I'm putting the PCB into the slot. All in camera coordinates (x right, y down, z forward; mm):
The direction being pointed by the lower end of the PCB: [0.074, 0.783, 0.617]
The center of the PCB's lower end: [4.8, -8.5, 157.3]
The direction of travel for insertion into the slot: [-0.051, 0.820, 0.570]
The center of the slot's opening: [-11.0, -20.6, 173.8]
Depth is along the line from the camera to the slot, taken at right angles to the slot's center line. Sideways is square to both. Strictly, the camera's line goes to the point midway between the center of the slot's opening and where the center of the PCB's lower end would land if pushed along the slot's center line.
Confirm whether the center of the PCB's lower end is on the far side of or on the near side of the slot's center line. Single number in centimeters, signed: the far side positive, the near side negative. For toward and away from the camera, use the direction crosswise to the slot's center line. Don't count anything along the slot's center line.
-2.03
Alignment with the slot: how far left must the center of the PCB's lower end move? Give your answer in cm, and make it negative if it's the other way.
1.60
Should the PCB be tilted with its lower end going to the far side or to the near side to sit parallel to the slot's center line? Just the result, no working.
Near side
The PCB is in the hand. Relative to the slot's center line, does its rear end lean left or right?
Left
